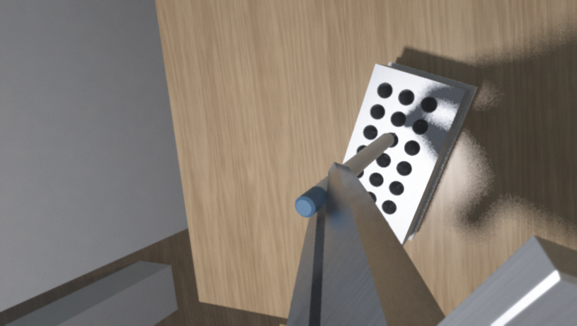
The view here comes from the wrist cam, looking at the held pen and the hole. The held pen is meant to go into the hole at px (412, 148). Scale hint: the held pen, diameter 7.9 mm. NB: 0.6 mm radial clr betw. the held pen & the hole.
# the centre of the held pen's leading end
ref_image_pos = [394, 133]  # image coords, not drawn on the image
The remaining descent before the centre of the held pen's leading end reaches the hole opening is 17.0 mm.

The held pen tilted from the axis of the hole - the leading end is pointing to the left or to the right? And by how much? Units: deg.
Right, 0.8°
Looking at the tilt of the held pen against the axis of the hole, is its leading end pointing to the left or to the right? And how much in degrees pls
Right, 0.8°
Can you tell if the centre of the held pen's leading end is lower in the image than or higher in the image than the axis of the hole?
Higher
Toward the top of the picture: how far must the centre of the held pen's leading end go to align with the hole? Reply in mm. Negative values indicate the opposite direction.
-10.7
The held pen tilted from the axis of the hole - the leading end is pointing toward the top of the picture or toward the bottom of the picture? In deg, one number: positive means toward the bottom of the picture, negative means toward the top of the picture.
-6.6
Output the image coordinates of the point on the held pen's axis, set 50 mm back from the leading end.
[367, 155]
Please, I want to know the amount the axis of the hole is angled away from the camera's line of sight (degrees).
14.0°
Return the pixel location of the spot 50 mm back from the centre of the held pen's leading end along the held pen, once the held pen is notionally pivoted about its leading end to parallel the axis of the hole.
[369, 144]
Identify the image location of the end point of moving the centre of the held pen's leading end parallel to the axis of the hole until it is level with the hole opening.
[401, 130]
